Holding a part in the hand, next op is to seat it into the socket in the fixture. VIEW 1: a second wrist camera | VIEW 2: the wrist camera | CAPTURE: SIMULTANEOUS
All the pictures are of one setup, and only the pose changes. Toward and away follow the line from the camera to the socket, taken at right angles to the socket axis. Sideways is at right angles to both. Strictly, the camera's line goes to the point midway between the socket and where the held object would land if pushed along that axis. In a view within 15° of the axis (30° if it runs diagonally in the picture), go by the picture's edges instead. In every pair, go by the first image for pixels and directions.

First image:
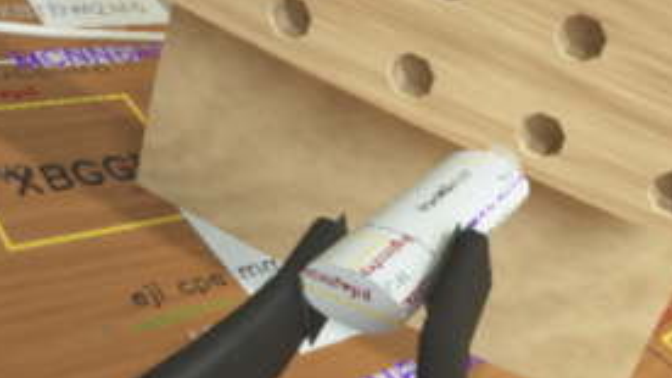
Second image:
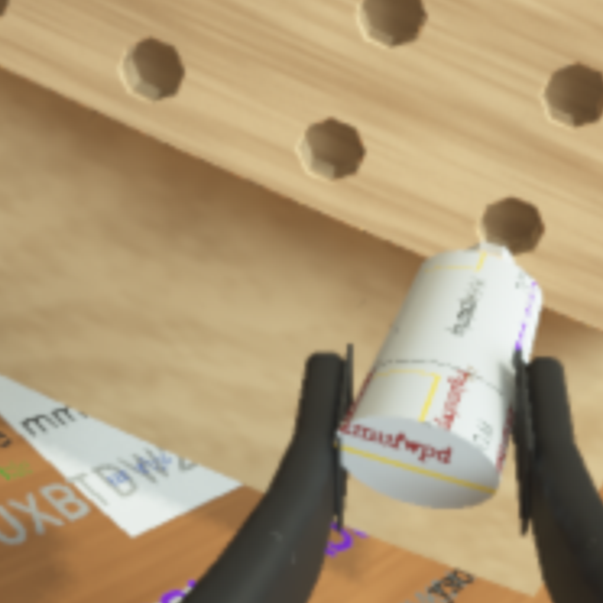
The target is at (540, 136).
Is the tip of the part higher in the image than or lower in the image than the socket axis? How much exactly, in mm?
2.0 mm higher
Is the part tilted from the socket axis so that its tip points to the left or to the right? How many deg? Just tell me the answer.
5.7 deg right
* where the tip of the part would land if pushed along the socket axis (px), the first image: (524, 127)

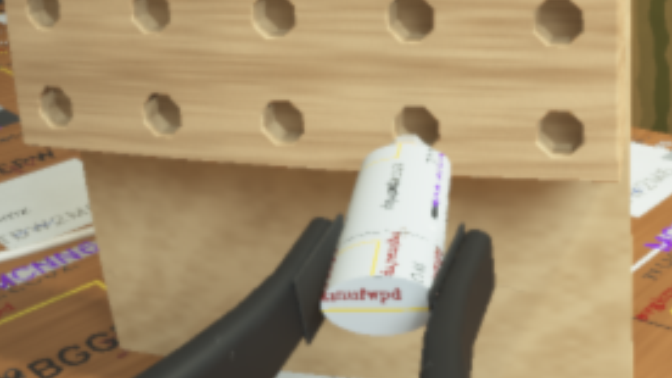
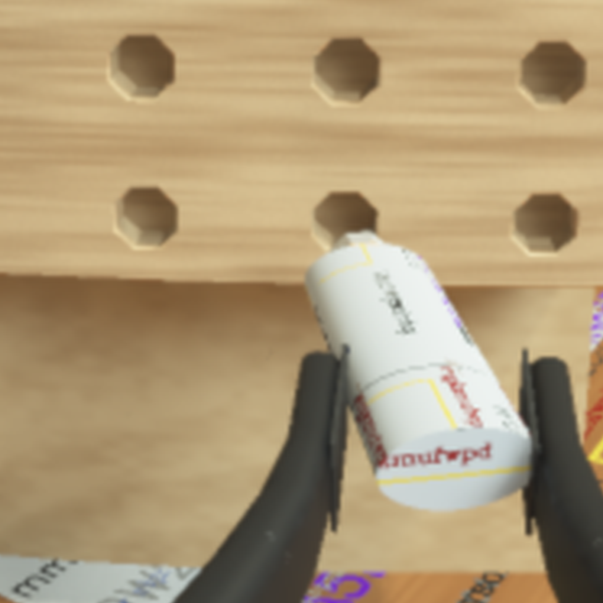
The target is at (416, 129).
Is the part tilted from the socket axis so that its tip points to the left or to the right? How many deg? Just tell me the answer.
10.6 deg left
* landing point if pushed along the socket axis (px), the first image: (426, 129)

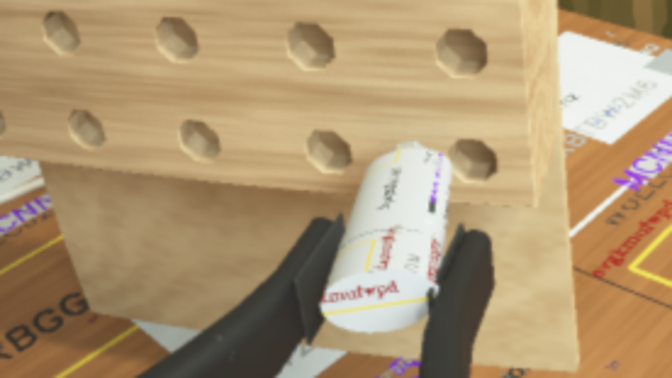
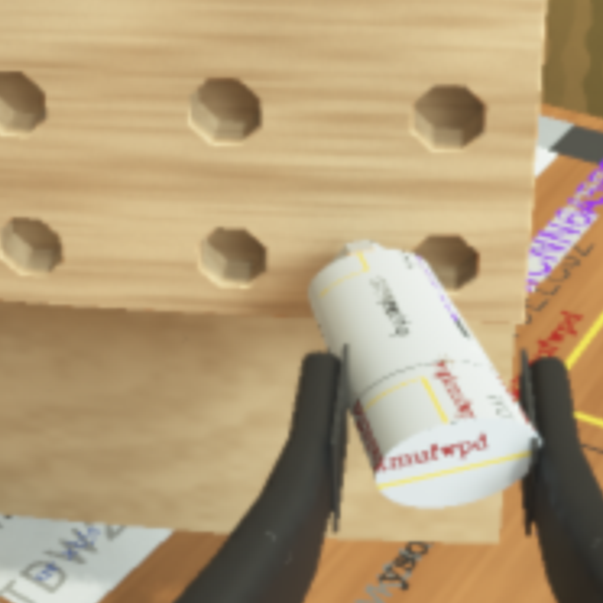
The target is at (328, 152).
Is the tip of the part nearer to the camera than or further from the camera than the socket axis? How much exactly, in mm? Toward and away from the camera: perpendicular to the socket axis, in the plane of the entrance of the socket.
11.4 mm nearer
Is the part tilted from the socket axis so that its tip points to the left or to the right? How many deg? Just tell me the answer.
3.1 deg left
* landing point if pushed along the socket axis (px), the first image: (415, 153)

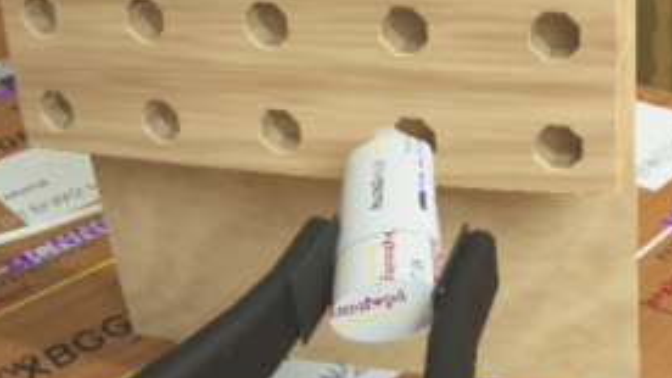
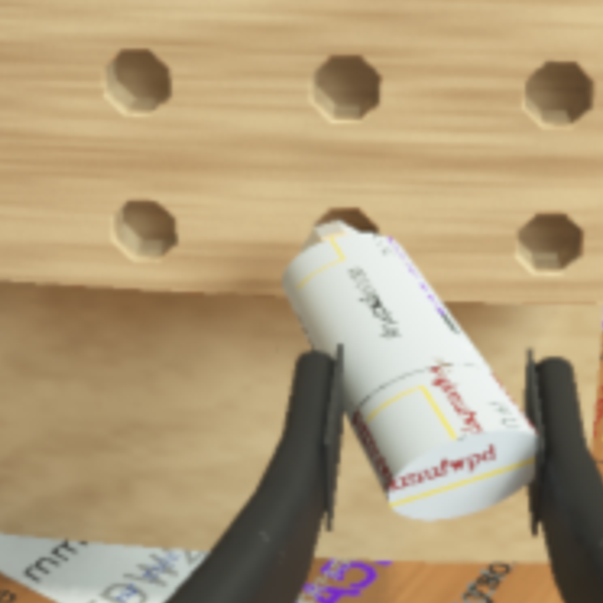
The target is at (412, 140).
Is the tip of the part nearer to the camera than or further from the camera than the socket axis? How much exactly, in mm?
2.5 mm nearer
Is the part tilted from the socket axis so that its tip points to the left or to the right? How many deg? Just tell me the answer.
12.8 deg left
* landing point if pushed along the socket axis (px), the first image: (405, 123)

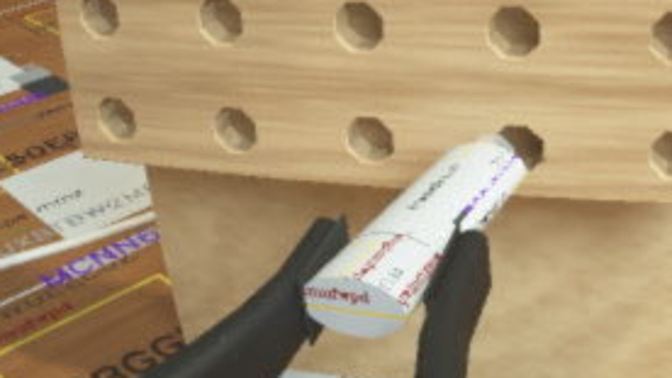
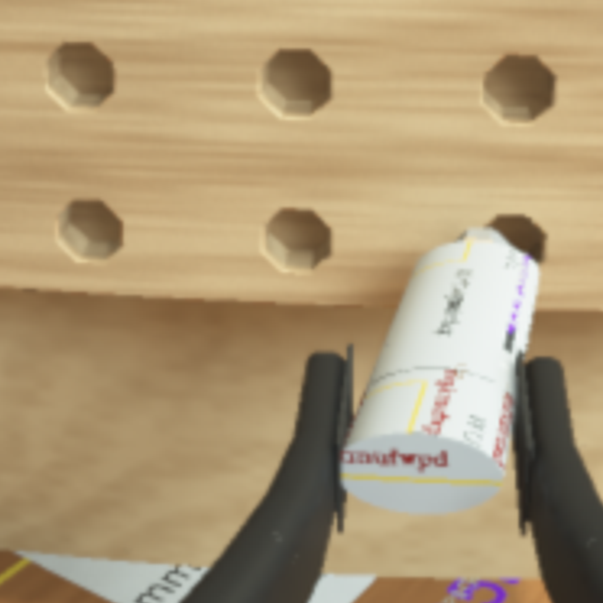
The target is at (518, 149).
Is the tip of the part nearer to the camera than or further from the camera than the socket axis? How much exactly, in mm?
2.2 mm further
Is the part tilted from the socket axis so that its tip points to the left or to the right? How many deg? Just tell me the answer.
8.5 deg right
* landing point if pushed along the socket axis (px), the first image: (497, 150)
